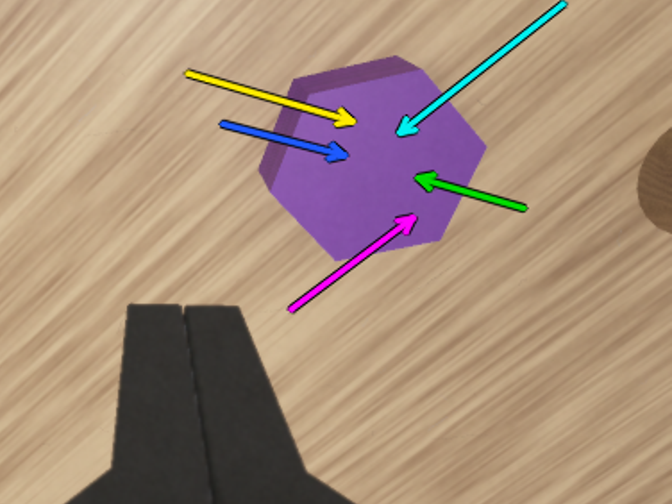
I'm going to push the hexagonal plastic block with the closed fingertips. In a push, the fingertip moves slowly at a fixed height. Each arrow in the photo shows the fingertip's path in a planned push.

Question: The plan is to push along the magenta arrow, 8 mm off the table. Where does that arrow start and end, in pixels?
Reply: From (291, 309) to (413, 218)

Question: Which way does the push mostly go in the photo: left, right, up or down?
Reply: right

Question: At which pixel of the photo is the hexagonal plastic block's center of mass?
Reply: (365, 158)

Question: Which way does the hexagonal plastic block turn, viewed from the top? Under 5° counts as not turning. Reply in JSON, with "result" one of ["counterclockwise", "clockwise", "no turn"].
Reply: {"result": "counterclockwise"}
